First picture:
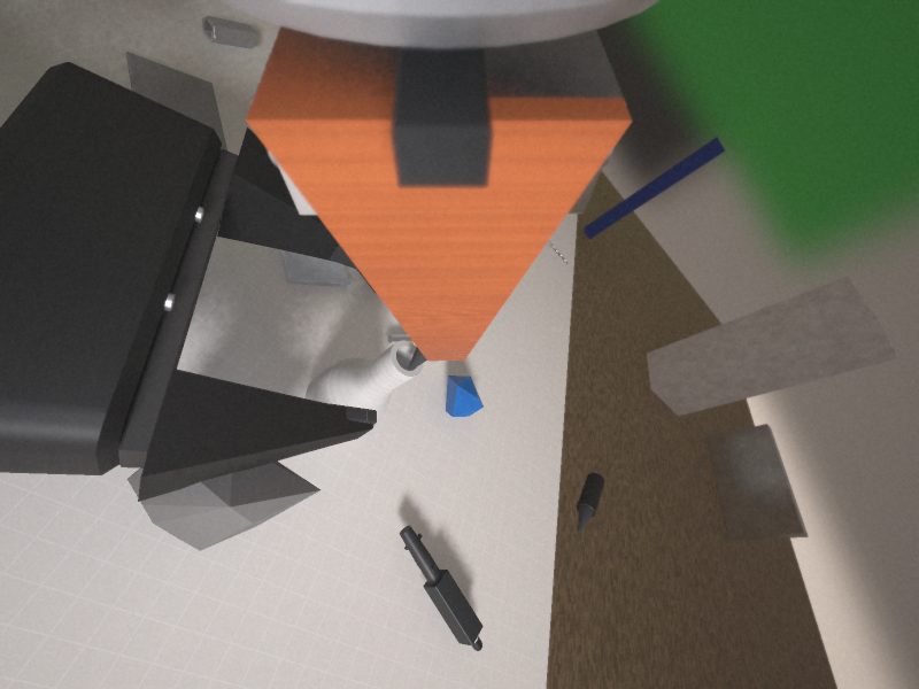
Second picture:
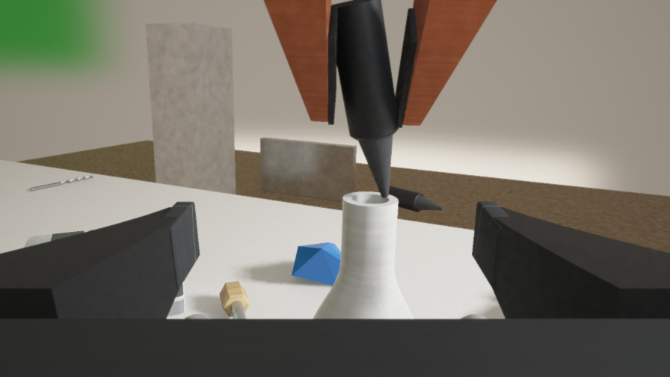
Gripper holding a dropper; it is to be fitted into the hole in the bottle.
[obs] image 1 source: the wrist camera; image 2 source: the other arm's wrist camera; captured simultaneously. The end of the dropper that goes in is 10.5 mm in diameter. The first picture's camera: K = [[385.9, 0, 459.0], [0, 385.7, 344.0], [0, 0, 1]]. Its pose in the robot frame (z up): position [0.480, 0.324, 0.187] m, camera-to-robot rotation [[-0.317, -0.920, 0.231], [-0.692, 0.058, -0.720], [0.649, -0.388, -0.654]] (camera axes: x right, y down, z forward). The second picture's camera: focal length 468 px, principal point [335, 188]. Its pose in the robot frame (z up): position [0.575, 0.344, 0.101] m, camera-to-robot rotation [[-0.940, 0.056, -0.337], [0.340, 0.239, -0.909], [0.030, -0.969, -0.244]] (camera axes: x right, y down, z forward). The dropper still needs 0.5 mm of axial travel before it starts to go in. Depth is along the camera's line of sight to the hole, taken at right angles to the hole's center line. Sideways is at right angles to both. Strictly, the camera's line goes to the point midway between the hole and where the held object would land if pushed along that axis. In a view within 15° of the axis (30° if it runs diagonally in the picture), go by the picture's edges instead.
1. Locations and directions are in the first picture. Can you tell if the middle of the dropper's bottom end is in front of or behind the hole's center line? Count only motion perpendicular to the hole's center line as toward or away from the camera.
in front
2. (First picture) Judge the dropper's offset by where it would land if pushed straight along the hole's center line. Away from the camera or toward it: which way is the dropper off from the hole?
toward
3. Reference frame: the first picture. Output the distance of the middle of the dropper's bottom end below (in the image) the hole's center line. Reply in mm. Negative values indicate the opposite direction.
4.1
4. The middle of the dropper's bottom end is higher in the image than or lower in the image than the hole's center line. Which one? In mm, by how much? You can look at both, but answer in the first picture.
4.1 mm lower
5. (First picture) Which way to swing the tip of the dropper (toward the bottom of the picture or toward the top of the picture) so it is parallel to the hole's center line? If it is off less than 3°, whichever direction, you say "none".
up
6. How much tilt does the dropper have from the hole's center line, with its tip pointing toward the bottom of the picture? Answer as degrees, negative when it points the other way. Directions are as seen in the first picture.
13
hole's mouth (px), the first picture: [407, 358]
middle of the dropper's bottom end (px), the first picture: [410, 368]
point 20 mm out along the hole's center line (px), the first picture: [436, 339]
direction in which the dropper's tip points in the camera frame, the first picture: [-0.54, 0.59, 0.60]
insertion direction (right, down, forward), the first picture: [-0.65, 0.39, 0.65]
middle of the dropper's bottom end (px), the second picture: [385, 196]
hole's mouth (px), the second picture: [370, 198]
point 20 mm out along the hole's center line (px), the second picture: [373, 131]
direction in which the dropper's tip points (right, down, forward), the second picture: [0.19, 0.92, 0.34]
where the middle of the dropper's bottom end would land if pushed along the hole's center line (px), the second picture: [385, 198]
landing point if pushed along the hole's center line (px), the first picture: [409, 368]
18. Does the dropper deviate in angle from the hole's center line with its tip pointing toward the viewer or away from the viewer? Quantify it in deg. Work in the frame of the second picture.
7° away
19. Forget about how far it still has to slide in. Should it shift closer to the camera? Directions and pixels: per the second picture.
Yes
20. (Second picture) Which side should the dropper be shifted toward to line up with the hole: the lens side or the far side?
the lens side
